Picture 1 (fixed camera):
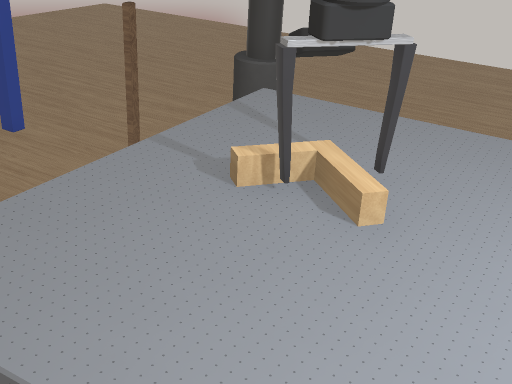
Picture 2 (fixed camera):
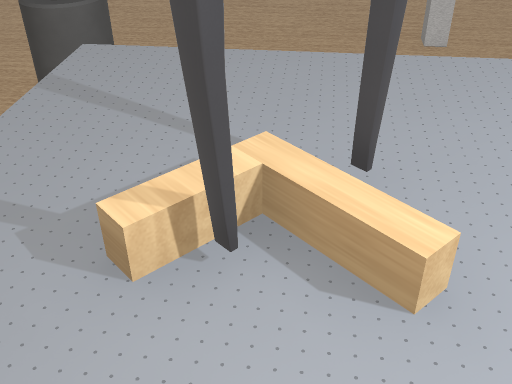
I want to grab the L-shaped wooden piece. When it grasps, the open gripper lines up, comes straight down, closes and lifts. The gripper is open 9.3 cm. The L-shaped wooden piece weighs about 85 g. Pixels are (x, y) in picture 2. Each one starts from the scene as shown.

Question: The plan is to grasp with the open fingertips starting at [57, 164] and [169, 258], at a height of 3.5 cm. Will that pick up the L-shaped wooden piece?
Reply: No.

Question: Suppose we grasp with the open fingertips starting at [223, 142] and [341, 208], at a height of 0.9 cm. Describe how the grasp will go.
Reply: A finger hits the L-shaped wooden piece on the way in.

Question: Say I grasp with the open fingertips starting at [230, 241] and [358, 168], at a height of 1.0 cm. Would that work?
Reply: Yes

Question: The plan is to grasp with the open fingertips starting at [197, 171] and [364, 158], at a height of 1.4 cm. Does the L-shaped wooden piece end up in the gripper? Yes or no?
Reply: No

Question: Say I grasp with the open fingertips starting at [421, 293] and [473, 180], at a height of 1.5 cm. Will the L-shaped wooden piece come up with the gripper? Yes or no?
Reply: Yes

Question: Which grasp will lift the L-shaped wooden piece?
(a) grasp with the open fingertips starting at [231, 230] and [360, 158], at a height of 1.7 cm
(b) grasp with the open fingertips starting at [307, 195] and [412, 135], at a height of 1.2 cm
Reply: (a)
